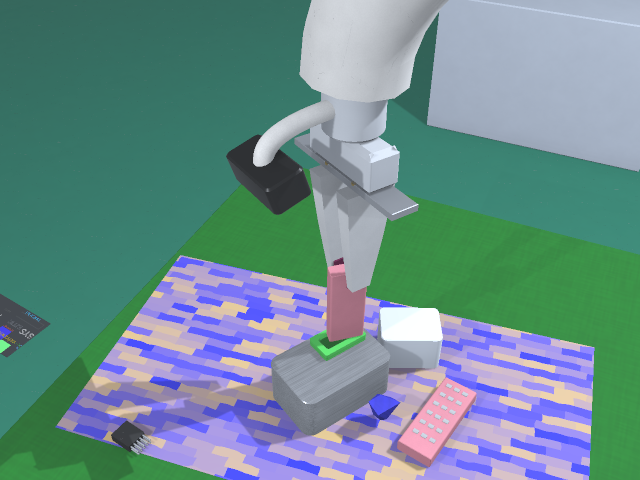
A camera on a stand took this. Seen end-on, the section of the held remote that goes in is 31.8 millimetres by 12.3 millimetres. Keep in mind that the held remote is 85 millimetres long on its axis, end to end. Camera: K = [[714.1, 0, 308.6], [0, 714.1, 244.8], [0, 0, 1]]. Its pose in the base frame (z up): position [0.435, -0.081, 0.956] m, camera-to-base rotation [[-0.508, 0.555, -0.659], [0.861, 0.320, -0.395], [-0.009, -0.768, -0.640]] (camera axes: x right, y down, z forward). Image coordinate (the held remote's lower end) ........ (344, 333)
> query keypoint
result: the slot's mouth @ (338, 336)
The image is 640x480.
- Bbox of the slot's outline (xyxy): [319, 324, 356, 348]
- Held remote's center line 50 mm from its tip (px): (346, 296)
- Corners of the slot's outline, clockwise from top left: (319, 339), (348, 324), (356, 332), (327, 348)
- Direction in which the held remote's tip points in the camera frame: [0.01, 0.71, 0.70]
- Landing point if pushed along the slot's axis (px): (344, 334)
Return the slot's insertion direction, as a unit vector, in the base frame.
[0.00, 0.00, -1.00]
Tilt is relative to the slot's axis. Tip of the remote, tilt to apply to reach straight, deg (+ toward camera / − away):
4.7°
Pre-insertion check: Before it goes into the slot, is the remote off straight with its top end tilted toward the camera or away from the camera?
Its top end is tilted 4.7° toward the camera.
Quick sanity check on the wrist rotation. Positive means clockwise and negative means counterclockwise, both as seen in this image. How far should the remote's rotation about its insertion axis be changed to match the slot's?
-20.5°
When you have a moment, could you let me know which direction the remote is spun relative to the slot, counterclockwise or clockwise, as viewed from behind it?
Clockwise
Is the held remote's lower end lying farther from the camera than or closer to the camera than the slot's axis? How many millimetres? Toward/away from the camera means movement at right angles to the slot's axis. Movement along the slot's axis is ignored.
Farther, 2.7 mm
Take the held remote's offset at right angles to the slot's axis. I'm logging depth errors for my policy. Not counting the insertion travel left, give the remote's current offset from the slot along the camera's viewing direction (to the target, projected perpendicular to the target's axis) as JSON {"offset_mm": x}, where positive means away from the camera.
{"offset_mm": 2.7}
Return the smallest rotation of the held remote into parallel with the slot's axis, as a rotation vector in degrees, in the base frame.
[2, -4, 0]
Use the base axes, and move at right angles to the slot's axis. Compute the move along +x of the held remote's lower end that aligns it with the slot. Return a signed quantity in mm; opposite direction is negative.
5.1
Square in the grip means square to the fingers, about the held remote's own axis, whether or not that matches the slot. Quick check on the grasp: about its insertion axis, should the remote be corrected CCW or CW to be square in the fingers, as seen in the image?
CCW
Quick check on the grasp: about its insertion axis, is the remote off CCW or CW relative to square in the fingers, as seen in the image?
CW
